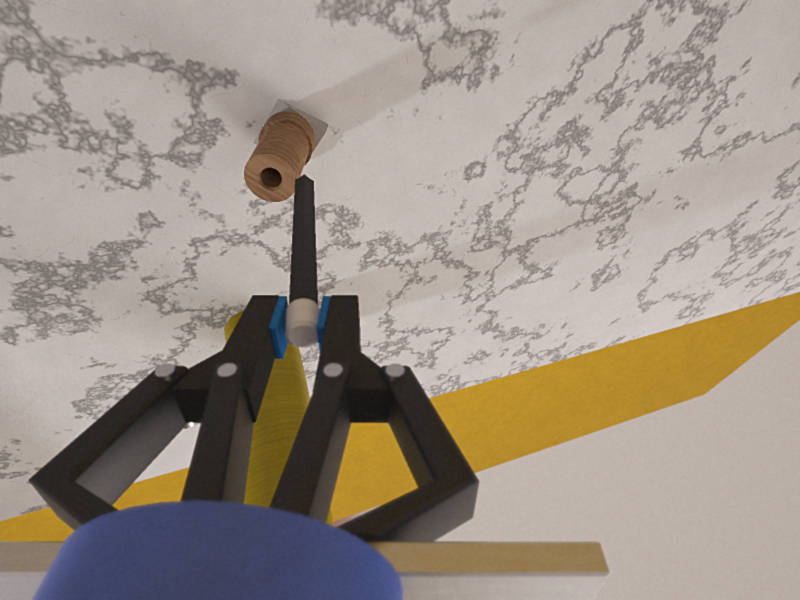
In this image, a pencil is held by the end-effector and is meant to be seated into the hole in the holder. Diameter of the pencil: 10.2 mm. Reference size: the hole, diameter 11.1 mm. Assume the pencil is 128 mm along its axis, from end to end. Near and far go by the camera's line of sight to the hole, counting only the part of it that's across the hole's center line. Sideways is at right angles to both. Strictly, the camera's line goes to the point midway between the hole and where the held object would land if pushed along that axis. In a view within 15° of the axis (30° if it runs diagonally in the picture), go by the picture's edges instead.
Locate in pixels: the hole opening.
(270, 178)
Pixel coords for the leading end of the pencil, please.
(304, 174)
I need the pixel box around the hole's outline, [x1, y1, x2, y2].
[259, 168, 281, 188]
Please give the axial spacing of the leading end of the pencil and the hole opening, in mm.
1.9 mm
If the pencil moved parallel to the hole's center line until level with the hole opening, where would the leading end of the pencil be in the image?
(304, 173)
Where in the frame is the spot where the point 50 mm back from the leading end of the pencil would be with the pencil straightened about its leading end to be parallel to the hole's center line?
(287, 225)
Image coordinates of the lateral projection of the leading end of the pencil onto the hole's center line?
(269, 180)
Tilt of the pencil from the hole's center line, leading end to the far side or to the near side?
far side
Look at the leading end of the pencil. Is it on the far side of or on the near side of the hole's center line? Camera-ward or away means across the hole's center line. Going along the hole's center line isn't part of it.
near side
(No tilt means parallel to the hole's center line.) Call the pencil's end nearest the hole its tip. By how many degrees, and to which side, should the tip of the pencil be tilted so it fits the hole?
5.8° to the right
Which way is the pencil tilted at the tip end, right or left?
Left
